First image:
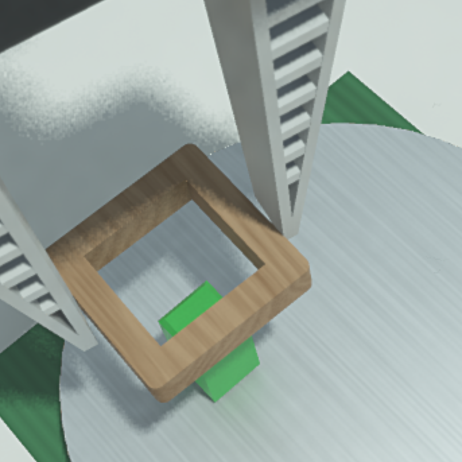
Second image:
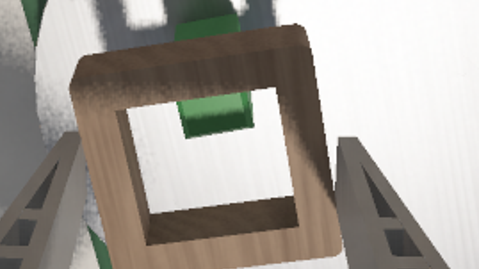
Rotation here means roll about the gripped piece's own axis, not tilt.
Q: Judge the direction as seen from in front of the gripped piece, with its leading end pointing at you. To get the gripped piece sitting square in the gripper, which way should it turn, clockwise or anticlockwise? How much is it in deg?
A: anticlockwise, 10.1°

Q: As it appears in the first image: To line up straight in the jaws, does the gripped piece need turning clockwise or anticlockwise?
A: clockwise

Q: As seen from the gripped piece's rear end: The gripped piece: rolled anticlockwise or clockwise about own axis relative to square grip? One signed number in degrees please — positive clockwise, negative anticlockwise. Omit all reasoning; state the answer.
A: -10.1

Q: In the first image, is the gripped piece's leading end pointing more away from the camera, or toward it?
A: away

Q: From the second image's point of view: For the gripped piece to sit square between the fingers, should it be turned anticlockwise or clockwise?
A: clockwise
